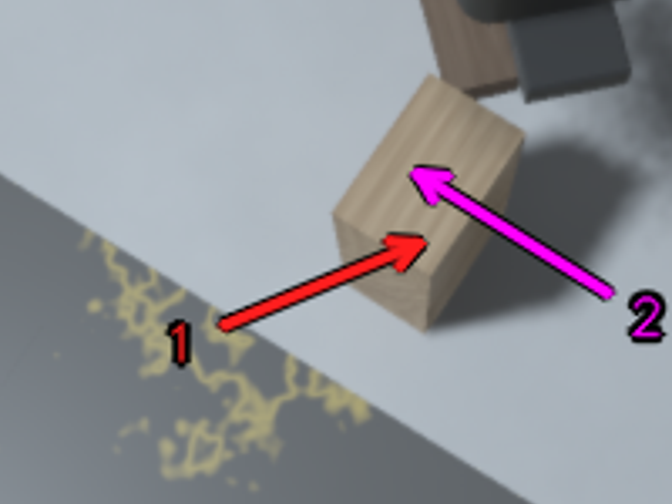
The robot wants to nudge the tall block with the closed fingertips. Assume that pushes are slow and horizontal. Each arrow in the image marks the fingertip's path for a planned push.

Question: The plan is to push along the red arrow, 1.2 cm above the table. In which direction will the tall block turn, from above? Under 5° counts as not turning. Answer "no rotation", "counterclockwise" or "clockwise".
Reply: no rotation
